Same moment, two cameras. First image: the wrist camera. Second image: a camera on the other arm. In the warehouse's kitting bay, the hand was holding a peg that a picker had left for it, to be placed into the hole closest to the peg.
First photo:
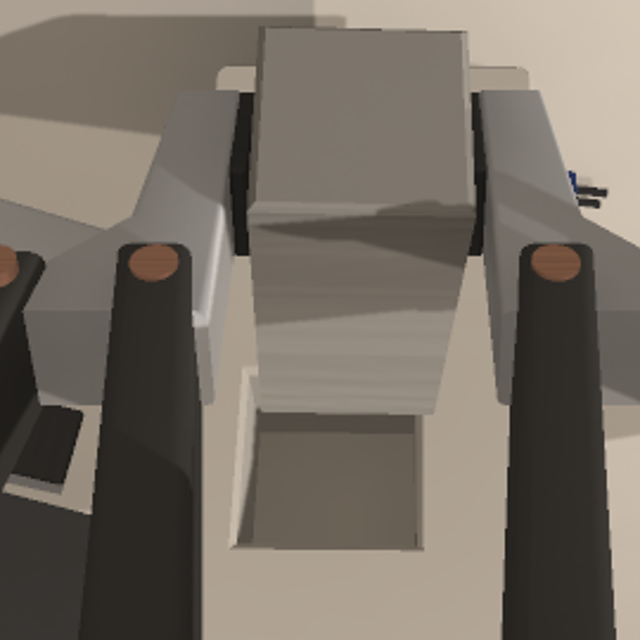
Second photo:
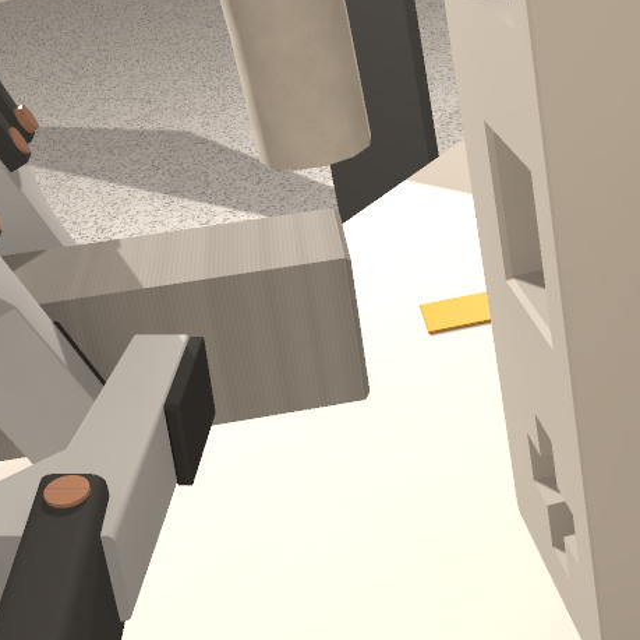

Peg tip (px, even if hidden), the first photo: (348, 335)
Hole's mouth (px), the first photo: (329, 454)
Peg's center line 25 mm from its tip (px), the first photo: (354, 253)
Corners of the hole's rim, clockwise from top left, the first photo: (248, 372), (415, 374), (416, 543), (235, 541)
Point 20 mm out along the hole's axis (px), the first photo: (324, 400)
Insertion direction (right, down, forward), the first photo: [0.01, 0.61, 0.79]
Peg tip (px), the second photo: (354, 300)
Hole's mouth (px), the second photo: (517, 231)
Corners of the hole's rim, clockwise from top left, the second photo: (486, 127), (529, 175), (550, 341), (506, 277)
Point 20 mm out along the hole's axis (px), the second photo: (390, 258)
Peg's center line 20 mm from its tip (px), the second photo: (223, 320)
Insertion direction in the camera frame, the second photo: [0.96, -0.21, 0.18]
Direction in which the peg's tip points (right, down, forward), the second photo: [0.98, -0.15, 0.15]
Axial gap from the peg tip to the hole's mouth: 26 mm
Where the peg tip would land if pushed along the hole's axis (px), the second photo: (517, 264)
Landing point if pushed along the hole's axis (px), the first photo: (353, 411)

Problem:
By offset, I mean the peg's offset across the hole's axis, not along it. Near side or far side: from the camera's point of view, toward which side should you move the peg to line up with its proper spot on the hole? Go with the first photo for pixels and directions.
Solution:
Near side

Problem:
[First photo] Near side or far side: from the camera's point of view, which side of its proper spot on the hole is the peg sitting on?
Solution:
Far side

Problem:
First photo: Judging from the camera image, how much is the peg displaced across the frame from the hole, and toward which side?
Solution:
4 mm toward the right

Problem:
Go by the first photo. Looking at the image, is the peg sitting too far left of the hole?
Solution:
No

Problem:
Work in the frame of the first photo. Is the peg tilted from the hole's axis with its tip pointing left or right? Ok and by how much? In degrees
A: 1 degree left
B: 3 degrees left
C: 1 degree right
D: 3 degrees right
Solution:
B

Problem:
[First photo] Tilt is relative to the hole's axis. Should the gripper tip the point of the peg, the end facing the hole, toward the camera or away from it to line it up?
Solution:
Toward the camera

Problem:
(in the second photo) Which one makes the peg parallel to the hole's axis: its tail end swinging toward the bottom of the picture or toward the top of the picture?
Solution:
Down

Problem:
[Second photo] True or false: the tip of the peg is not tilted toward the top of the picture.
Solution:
True
